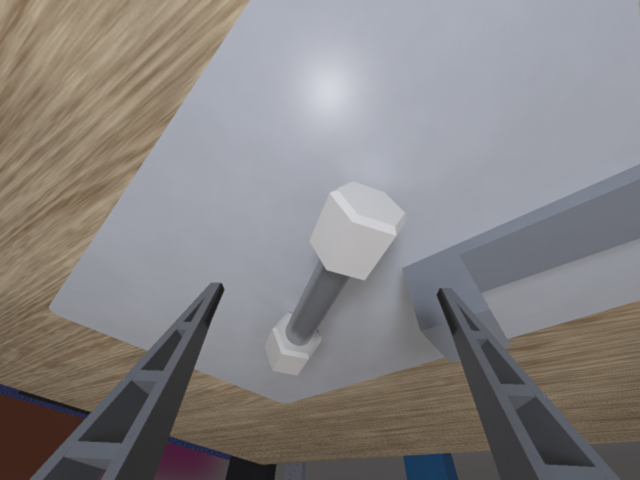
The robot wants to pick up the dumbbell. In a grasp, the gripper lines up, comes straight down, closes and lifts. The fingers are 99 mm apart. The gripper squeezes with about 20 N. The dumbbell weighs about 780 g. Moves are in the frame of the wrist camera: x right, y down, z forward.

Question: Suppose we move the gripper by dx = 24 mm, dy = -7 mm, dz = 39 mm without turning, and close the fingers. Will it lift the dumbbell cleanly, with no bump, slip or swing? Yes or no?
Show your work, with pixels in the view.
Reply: Open fingertips: (286, 264) and (447, 267)
Their height above the table: 25 mm
Way in: clear.
The fingers overlap it by 13 mm from their tips.
They meet a corner or a slope.
That's too steep for friction to hold.
Answer: No
